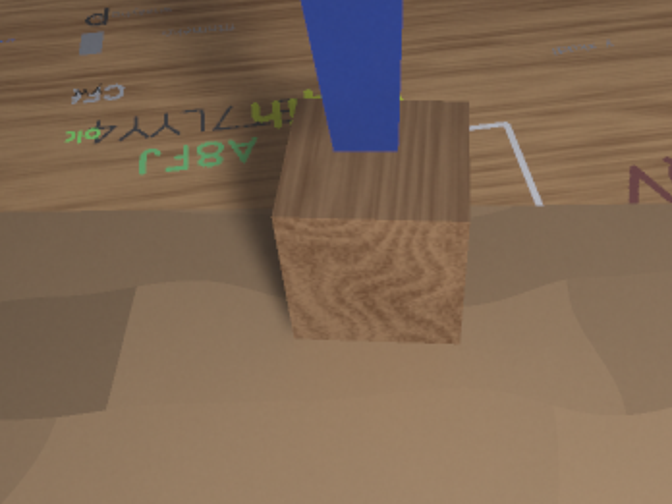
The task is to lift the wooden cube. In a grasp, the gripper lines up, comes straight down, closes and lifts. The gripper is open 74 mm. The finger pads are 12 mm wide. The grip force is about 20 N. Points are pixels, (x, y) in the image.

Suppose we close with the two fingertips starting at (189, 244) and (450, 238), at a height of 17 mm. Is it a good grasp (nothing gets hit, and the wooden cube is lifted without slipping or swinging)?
No.
